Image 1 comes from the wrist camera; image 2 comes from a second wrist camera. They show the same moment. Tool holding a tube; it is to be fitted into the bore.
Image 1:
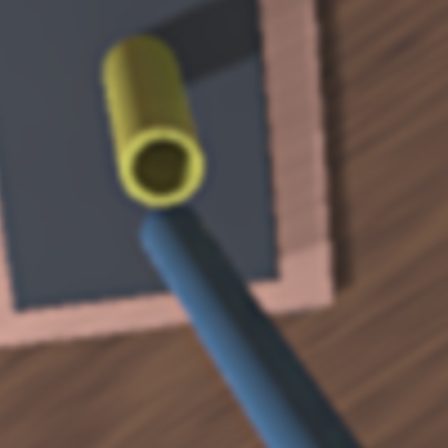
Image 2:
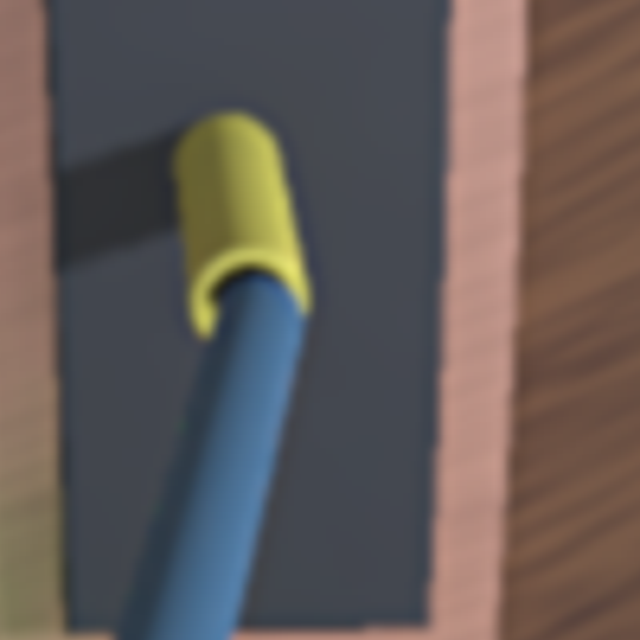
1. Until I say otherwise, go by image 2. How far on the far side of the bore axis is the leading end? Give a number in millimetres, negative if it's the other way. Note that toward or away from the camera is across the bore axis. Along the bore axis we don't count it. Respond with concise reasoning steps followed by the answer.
Image 2: leading end at (259, 317), bore at (248, 305)
Image 1: leading end at (171, 231), bore at (162, 167)
Let g be the gap along the axis, d the offset away from image 2's camera, and s the offset to the right in image 2
s ≈ 0.8 mm
In image 2 it looks 1.3 mm out along the axis: 0.39 g + 0.92 d = 1.3
In image 1 it looks 8.5 mm out along the axis: 0.39 g - 0.92 d + 0.03 s = 8.5
Solving: g = 12.5 mm, d = -3.9 mm
Final answer: -3.9
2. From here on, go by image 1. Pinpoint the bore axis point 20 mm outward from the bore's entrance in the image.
(176, 226)
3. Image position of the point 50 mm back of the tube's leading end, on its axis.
(291, 411)
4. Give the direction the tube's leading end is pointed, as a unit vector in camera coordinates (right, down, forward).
[-0.31, -0.38, 0.87]
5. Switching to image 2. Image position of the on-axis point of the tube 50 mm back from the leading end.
(189, 577)
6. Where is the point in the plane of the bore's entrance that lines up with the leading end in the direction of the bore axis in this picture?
(251, 266)
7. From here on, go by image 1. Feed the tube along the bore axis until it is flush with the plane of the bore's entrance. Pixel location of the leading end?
(163, 194)
